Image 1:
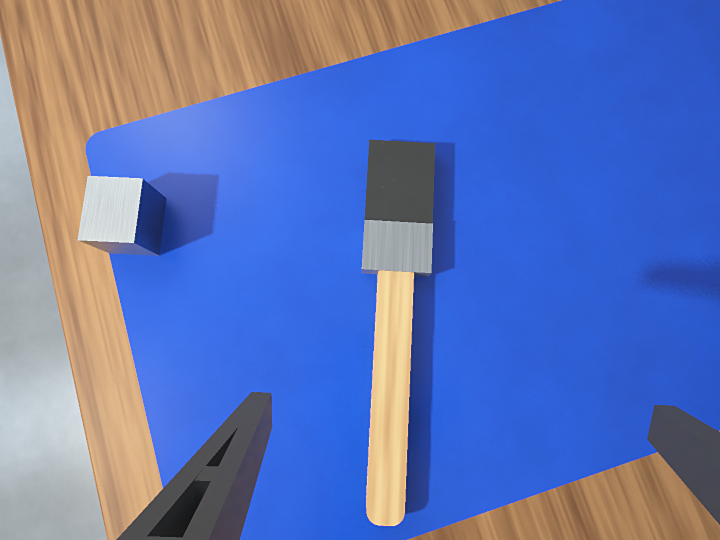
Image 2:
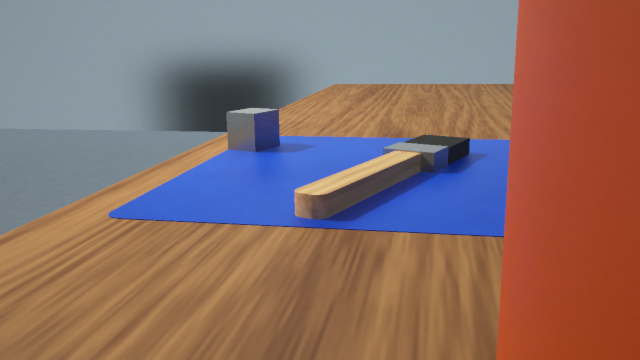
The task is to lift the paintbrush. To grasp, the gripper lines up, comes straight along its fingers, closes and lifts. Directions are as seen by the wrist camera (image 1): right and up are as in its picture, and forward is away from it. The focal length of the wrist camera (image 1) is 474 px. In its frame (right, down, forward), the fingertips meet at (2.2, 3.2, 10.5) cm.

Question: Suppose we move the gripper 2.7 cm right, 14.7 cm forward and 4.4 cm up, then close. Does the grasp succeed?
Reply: No.

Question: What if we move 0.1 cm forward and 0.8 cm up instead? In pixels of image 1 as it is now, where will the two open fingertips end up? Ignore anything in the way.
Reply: (272, 372) and (647, 384)
